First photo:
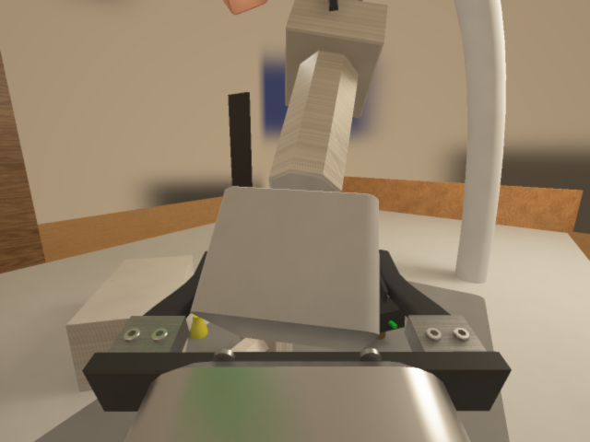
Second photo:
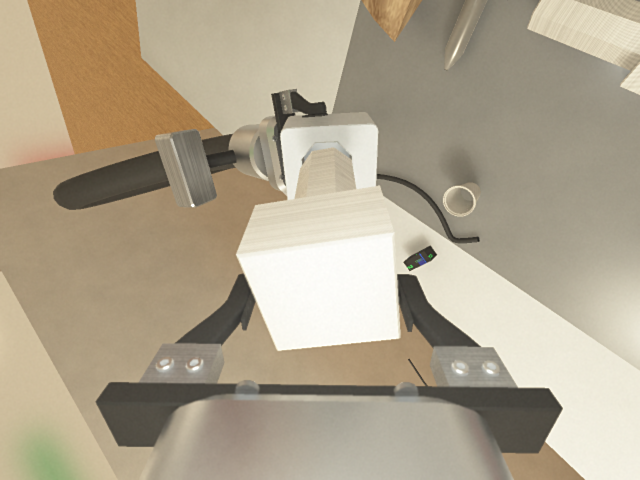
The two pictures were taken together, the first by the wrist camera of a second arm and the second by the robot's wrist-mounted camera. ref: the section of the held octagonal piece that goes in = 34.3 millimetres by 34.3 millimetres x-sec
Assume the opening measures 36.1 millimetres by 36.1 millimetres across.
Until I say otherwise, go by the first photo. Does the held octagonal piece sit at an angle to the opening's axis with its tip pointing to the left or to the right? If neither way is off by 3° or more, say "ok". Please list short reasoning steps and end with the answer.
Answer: Tip at [303, 194]
50 mm back along its center line: [319, 118]
If it were straight, that would be at [313, 119]
The difference has a component of 5.6 px to the right
At about 1.8 px/mm, that's 5.6 / 1.8 = 3.1 mm
Its tail end leans asin(3.1 / 50) = 4° that way, so its tip points to the left
Answer: left
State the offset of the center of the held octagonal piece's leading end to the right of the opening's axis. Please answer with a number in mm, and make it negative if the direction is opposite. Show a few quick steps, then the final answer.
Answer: Tip at [303, 194], opening at [305, 228]
Gap along the axis ≈ 18.3 mm
Pushed straight in, it lands at [299, 228]
Its miss has a component of 6.0 px to the left
Scale that way ≈ 2.21 px/mm
Offset = 6.0 / 2.21 = 2.7 mm
Answer: -2.7
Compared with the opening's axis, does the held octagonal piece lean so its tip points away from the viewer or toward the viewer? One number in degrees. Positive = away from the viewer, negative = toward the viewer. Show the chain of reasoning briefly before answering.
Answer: Tip at [303, 194]
50 mm back along its center line: [319, 118]
If it were straight, that would be at [313, 119]
The difference has a component of 2.1 px toward the viewer
At about 1.4 px/mm, that's 2.1 / 1.4 = 1.5 mm
Its tail end leans asin(1.5 / 50) = 2° that way, so its tip points away from the viewer
Answer: 2
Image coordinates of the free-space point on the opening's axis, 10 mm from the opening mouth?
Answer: [307, 209]
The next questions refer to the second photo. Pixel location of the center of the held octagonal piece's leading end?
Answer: [327, 173]
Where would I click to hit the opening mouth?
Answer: [327, 168]
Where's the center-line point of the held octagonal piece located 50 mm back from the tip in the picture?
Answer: [327, 210]
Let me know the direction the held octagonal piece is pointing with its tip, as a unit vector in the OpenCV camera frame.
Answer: [0.02, -0.58, 0.81]
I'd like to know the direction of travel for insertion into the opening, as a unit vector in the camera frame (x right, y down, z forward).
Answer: [0.00, -0.53, 0.85]
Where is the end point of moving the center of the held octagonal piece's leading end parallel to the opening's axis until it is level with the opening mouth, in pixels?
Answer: [327, 164]
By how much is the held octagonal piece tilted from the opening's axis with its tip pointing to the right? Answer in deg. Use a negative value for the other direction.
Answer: 1
